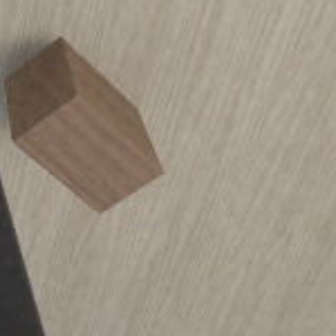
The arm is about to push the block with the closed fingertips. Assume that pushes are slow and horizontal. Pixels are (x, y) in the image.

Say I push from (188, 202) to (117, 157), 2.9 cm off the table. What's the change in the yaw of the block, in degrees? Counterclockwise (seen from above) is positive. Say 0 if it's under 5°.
0
